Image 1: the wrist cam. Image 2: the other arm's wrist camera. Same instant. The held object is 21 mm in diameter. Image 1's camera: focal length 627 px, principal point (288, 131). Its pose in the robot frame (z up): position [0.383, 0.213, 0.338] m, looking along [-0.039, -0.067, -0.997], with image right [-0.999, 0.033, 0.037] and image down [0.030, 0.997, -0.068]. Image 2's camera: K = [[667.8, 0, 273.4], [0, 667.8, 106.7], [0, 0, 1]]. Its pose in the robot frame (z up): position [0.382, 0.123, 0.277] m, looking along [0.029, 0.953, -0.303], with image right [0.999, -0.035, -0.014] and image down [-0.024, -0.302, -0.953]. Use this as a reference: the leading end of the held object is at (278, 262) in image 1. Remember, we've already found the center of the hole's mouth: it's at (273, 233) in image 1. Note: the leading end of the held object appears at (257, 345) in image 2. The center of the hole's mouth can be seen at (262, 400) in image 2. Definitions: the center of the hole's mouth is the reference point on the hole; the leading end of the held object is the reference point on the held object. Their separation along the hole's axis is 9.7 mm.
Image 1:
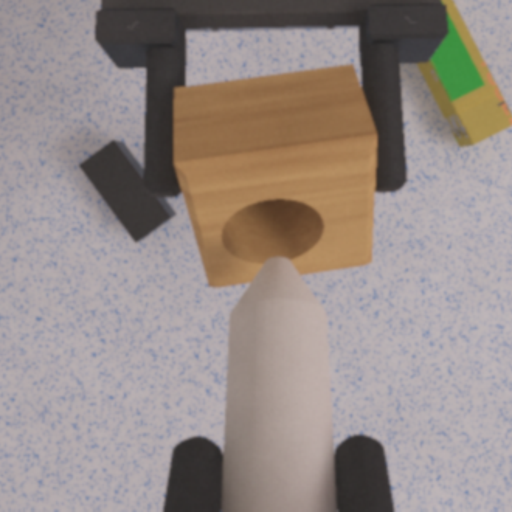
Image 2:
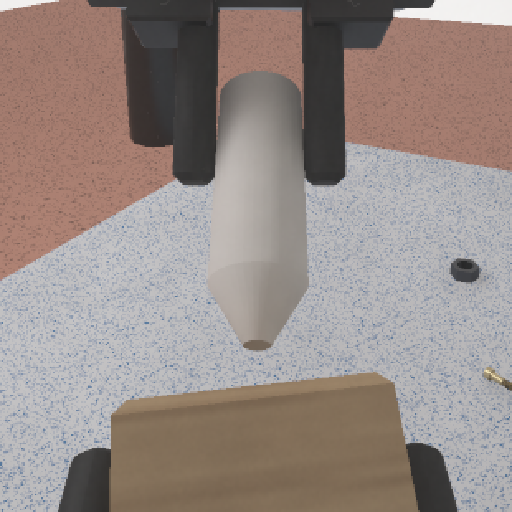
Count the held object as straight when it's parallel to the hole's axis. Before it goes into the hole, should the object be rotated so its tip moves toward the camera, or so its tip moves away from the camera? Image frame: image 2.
It should be rotated so its tip moves away from the camera.
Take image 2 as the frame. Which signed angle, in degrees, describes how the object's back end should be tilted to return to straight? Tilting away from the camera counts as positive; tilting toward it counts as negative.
-11.3°
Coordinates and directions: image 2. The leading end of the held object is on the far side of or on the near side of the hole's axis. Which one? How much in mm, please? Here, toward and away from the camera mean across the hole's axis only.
Near side, 2 mm
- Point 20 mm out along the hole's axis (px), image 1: (283, 306)
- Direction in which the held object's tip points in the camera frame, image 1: [-0.01, -0.81, 0.58]
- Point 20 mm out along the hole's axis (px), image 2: (252, 294)
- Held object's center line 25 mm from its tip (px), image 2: (258, 232)
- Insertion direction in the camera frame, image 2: [0.11, 0.87, -0.49]
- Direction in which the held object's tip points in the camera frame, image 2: [0.00, 0.76, -0.65]
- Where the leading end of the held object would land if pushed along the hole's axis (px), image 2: (262, 399)
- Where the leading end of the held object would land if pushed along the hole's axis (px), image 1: (273, 228)
